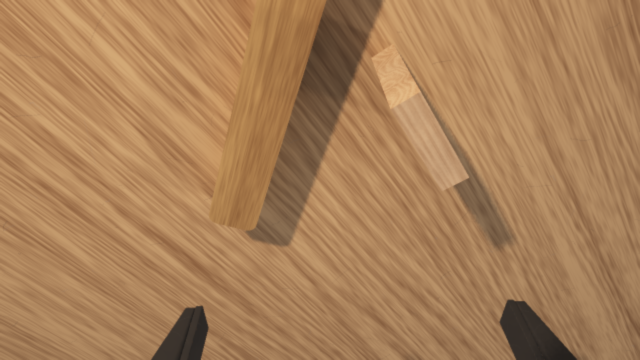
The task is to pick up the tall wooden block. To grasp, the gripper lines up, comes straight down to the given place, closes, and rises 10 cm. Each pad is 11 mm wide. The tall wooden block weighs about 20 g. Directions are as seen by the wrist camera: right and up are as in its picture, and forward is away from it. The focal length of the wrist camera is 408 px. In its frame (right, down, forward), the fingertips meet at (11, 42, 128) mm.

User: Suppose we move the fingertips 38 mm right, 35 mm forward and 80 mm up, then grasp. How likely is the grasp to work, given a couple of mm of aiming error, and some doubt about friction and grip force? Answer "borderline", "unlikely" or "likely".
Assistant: borderline
